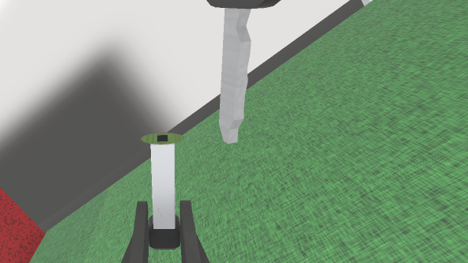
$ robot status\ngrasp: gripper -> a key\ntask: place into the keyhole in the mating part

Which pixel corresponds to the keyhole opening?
[162, 138]

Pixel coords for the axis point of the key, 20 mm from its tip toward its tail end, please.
[237, 38]

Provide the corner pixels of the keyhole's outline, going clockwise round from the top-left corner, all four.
[157, 135], [167, 135], [167, 141], [157, 141]

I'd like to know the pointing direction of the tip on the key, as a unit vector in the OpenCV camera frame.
[0.04, 0.90, 0.44]

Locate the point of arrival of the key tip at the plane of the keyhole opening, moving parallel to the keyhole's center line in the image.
[228, 171]

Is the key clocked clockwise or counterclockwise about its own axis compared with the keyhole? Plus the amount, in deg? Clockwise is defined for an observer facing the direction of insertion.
Counterclockwise, 21°

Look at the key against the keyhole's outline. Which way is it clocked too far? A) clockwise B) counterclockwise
B

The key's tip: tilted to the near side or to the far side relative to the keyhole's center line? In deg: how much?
Far side, 5°

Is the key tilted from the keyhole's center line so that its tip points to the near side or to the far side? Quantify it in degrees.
Far side, 5°

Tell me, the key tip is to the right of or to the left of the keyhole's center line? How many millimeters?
Right, 16.0 mm

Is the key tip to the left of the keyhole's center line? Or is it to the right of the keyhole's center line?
Right

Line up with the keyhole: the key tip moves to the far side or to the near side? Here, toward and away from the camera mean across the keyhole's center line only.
Far side

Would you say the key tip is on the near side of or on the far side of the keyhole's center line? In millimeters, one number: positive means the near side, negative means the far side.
26.7

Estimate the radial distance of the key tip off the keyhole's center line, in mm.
31.1 mm
